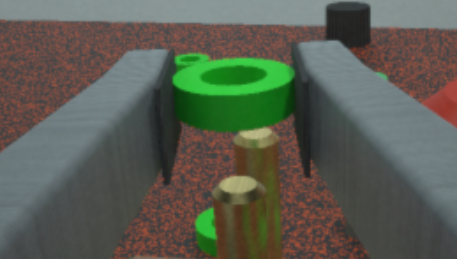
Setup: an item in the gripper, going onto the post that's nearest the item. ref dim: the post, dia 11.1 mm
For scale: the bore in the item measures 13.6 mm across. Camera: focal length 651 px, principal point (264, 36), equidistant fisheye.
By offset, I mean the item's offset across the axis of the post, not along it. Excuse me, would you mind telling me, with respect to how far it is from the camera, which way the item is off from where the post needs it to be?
Too far from the camera
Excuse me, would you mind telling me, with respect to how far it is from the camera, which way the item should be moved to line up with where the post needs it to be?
Nearer the camera
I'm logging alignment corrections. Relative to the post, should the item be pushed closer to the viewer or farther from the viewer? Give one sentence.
It should be pushed closer to the viewer.
